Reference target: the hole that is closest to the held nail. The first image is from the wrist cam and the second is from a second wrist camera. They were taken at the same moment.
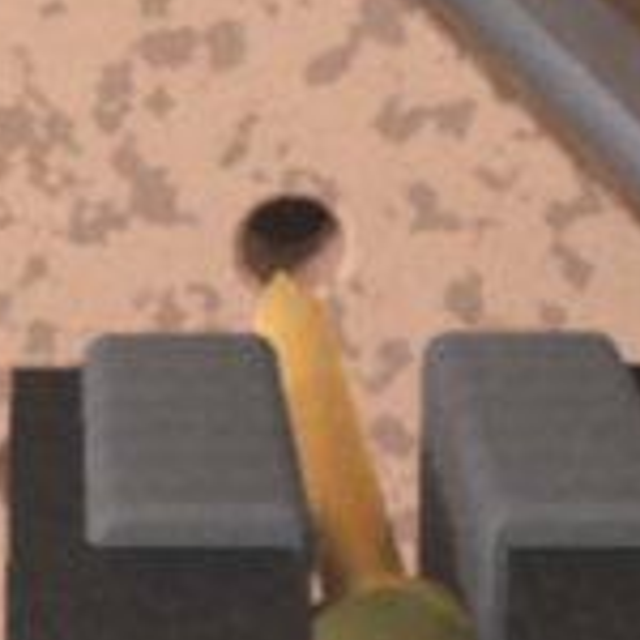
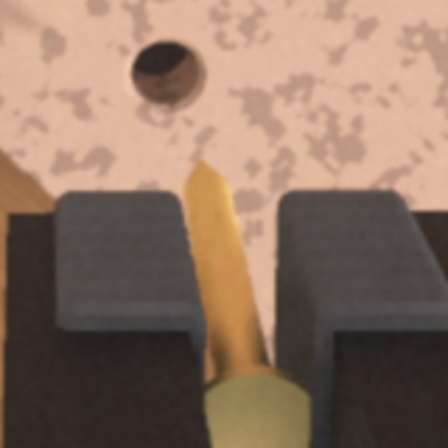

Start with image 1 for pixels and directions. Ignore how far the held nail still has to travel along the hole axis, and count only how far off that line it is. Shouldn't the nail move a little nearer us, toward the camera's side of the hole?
No
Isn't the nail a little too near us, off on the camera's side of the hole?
Yes
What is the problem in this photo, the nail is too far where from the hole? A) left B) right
A
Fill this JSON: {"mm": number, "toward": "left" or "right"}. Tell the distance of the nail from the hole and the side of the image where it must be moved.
{"mm": 1.0, "toward": "right"}
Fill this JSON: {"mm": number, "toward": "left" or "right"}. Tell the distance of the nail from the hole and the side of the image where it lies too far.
{"mm": 1.0, "toward": "left"}
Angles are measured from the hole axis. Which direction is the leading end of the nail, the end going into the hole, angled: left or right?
left
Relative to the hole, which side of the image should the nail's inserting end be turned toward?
Right
